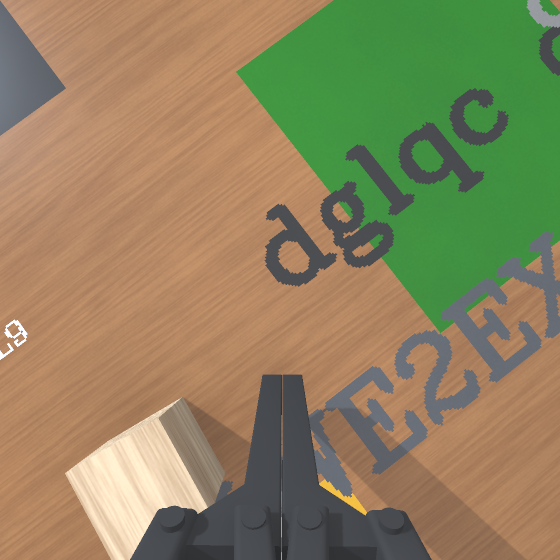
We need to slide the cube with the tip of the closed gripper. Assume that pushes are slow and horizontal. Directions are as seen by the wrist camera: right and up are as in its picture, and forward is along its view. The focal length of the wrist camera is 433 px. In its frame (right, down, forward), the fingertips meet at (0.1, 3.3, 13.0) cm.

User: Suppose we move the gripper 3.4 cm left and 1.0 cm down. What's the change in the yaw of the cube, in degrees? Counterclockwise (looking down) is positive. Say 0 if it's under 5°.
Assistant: 14

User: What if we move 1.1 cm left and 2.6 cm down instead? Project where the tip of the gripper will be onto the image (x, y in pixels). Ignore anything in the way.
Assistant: (245, 474)

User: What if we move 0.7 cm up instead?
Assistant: (282, 364)

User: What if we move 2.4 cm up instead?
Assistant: (282, 306)
